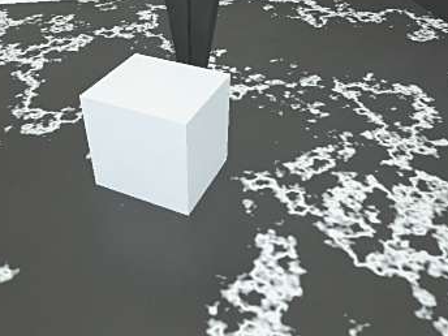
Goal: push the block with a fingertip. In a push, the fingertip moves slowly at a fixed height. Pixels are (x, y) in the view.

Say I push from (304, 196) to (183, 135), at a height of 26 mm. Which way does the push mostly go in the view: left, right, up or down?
left

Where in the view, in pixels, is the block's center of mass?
(160, 131)

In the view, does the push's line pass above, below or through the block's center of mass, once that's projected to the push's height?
Through it

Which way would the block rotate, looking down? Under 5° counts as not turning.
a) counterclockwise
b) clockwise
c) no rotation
c
